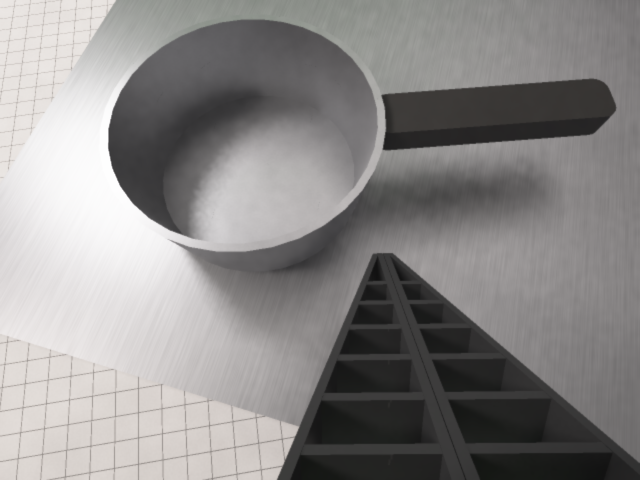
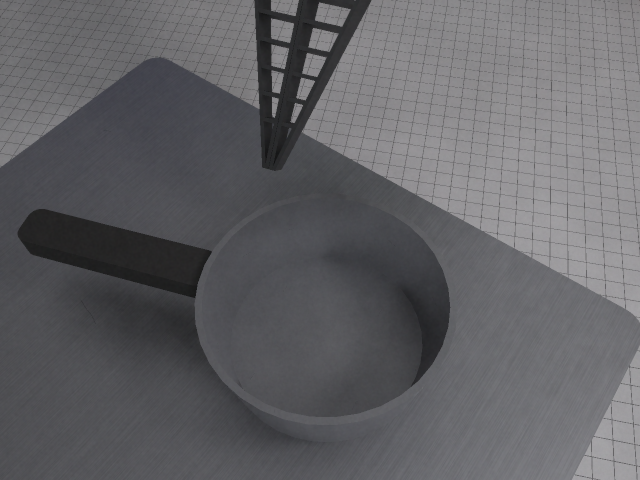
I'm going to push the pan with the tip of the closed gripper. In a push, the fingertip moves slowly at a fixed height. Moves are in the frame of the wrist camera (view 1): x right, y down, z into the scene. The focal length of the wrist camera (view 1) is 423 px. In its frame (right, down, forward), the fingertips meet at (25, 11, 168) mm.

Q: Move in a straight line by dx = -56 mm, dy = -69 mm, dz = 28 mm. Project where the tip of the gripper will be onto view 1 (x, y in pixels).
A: (251, 114)

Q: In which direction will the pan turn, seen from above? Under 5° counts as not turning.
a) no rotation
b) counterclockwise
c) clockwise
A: a

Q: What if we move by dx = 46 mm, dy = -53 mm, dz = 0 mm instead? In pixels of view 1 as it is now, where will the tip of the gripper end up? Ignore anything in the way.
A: (497, 133)

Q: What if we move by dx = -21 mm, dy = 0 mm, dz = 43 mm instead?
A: (328, 261)
